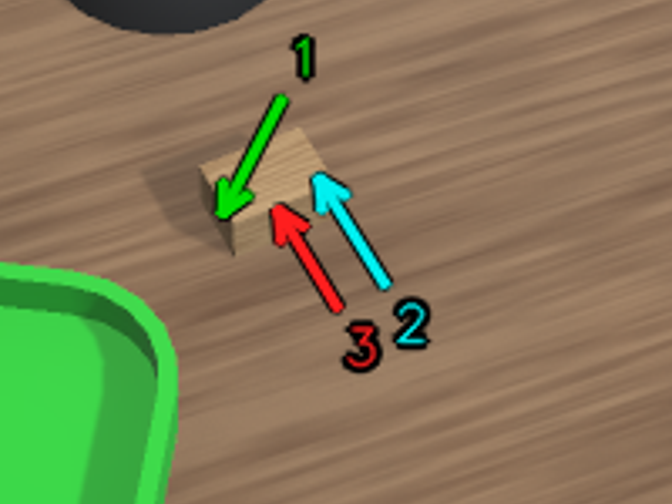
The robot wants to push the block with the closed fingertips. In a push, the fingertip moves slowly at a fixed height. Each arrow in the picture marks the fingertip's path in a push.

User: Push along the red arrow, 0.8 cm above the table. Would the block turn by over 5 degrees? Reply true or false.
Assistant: false
